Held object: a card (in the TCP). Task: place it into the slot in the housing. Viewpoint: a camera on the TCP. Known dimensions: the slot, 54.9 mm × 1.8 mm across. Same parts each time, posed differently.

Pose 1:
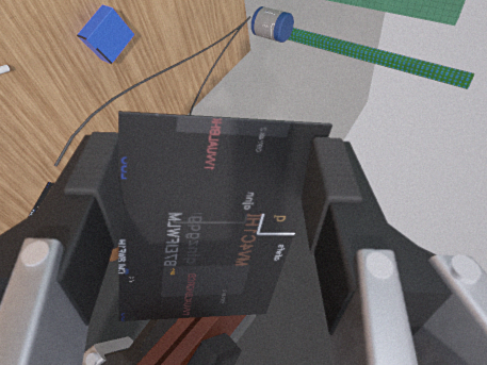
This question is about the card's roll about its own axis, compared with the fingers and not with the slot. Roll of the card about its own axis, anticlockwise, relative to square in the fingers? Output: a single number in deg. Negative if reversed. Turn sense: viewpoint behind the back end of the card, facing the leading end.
10
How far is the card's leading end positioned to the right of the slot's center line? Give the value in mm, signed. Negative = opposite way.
0.1
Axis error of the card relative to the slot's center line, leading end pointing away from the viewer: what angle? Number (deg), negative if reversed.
-8
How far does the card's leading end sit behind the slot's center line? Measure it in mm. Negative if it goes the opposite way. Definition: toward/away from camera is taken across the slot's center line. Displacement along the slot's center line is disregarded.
-0.1
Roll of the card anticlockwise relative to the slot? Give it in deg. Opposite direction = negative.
-41
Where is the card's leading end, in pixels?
(195, 316)

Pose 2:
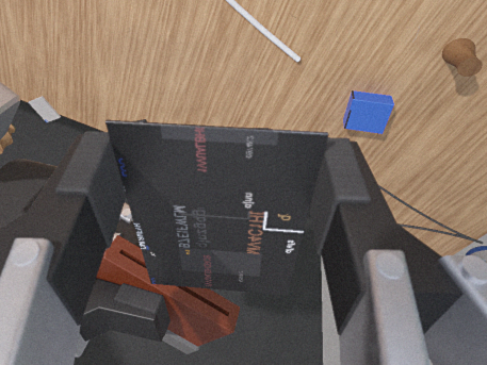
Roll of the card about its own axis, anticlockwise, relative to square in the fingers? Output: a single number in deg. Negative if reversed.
-3
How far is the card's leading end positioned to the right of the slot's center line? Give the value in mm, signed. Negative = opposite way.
11.5
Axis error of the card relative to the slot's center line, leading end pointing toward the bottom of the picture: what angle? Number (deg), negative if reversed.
8
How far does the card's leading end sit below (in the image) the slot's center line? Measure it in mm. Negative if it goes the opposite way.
4.9
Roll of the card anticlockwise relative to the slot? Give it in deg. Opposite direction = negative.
13
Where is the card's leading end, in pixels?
(218, 288)

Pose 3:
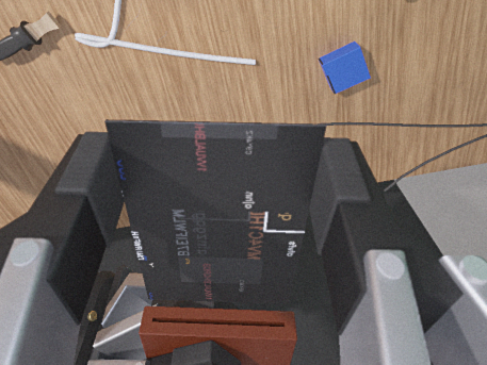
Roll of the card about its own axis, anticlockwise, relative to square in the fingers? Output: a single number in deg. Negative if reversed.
0
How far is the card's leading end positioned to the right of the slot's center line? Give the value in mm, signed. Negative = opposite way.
0.1
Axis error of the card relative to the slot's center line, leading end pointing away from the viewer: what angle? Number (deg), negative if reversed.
0
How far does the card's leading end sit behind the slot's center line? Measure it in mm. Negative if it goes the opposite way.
0.0
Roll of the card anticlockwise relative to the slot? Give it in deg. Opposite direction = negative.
0
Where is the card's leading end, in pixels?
(218, 300)

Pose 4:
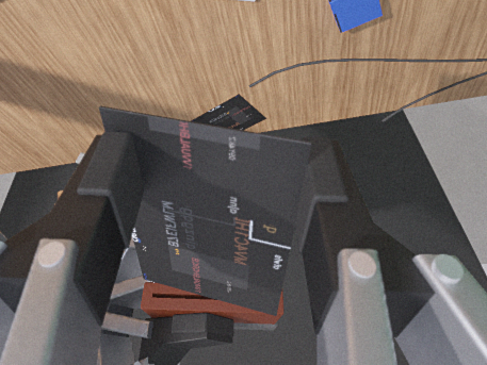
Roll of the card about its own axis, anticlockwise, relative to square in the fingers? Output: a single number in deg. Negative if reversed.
-13
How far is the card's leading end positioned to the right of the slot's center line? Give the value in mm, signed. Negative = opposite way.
-1.0
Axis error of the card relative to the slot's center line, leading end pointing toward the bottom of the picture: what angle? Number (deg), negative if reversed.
16
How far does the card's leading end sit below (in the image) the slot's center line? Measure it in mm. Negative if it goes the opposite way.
3.7
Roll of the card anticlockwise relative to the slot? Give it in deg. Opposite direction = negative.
-13
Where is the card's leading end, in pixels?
(207, 296)

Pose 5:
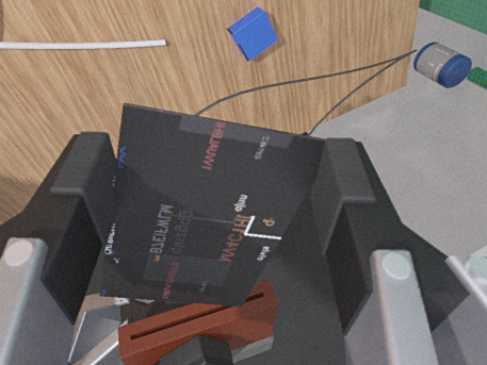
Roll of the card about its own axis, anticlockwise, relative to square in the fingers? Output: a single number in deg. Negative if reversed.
5
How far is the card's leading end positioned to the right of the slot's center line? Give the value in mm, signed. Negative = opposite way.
-9.2
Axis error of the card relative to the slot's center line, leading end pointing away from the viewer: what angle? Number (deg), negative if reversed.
-1
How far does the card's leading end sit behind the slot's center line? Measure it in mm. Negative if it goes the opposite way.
2.3
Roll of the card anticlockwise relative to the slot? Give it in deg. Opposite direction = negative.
-14
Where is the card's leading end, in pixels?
(173, 300)
